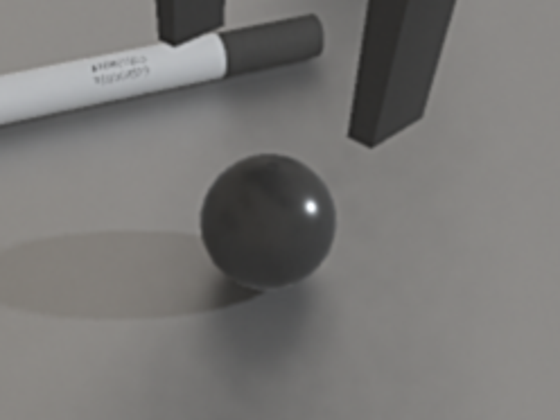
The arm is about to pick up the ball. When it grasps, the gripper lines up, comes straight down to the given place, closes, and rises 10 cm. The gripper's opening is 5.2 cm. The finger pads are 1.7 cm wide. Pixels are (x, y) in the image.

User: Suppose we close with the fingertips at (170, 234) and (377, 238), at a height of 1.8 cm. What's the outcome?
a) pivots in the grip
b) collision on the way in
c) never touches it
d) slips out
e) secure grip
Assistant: e
